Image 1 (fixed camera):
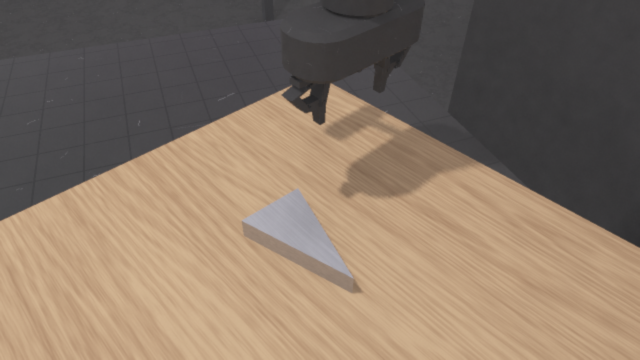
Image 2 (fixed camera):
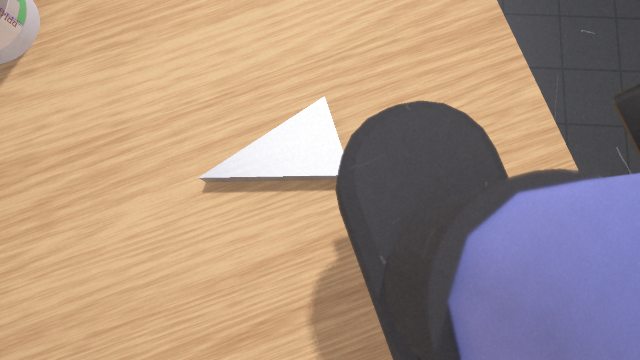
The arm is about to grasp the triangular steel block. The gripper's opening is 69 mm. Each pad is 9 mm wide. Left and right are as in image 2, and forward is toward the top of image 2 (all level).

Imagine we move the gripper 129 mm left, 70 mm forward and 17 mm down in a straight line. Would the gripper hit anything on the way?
No.
